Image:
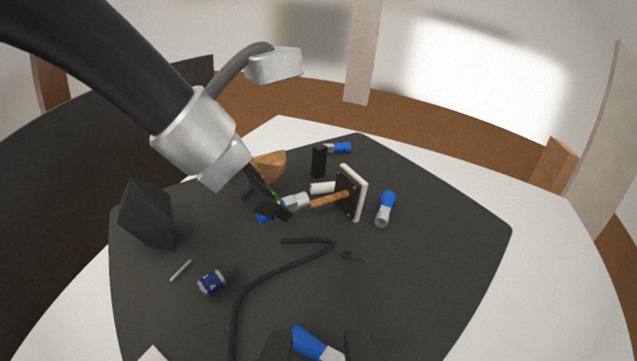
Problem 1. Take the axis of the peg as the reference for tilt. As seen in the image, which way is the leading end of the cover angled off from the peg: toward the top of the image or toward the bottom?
top
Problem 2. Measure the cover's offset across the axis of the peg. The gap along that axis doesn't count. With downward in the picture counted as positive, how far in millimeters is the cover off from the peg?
-9.2 mm
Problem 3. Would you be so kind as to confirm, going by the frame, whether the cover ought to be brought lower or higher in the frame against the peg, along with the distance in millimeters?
Lower, 9.2 mm
